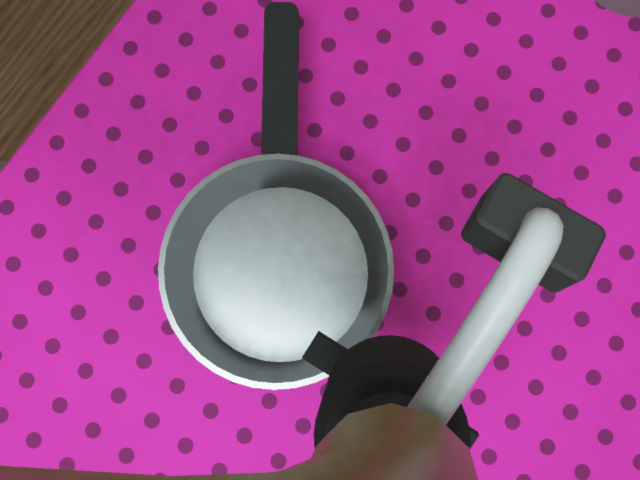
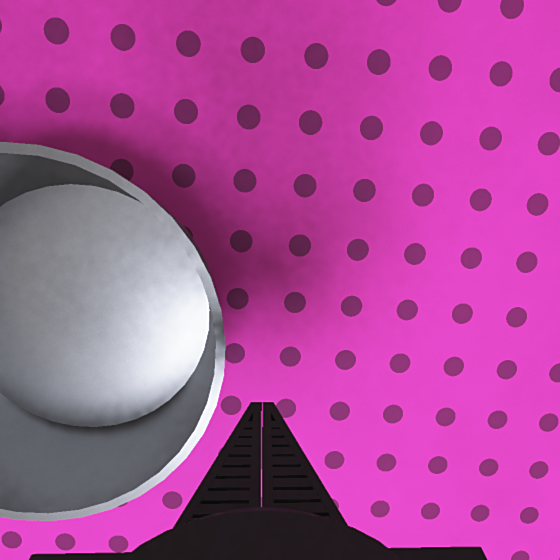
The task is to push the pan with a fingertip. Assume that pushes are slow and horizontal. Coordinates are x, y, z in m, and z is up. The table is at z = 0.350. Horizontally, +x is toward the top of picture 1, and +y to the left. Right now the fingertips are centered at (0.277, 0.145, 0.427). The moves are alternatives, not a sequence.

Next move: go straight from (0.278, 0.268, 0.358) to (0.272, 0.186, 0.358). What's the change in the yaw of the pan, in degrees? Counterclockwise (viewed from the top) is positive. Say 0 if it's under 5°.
34

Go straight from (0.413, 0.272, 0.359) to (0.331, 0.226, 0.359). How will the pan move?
It slides, and turns counterclockwise by about 30° (seen from above).

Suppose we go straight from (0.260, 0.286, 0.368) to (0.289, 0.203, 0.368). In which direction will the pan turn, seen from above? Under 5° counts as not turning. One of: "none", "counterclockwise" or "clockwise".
counterclockwise

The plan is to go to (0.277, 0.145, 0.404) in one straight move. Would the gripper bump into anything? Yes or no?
No

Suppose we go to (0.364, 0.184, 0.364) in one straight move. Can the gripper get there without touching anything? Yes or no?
Yes
